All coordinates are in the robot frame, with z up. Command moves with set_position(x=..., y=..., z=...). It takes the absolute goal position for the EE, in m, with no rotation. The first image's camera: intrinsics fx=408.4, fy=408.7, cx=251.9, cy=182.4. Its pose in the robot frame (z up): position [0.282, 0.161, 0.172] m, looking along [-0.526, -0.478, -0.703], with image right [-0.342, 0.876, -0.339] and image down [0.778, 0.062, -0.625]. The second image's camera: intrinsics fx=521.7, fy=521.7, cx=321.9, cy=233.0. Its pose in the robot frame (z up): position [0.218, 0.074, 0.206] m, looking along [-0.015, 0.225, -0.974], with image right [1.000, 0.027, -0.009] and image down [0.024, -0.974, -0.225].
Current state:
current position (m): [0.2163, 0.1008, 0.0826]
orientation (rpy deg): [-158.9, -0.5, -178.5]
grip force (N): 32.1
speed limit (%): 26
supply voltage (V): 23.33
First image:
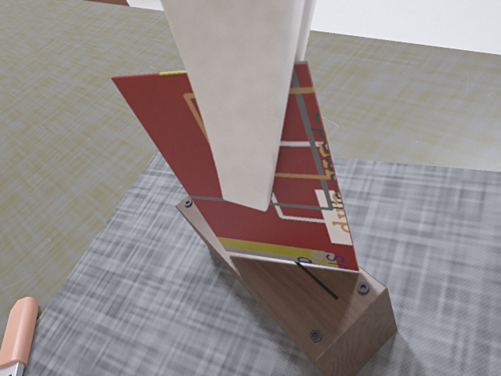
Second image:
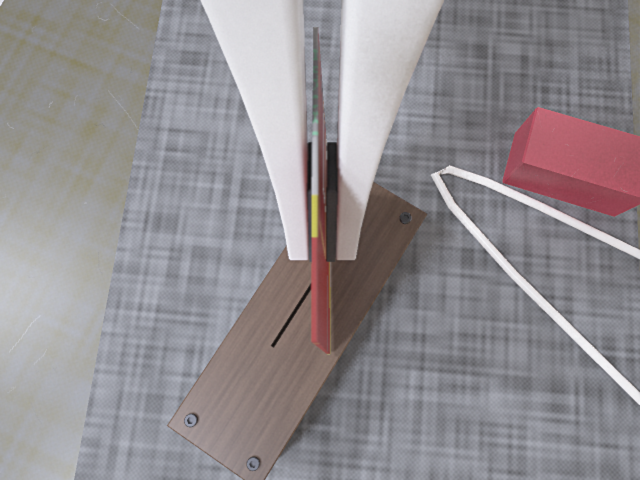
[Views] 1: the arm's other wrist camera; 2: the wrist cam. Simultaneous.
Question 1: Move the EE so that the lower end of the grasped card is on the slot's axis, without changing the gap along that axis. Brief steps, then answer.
Now at [0.2163, 0.1008, 0.0826]
Move by [-0.0033, -0.0017, 0.0000]
x: 0.2163 - 0.0033 = 0.2130
y: 0.1008 - 0.0017 = 0.0991
z: 0.0826 + 0.0000 = 0.0826
Answer: set_position(x=0.2130, y=0.0991, z=0.0826)

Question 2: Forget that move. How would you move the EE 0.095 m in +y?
set_position(x=0.2163, y=0.1958, z=0.0826)
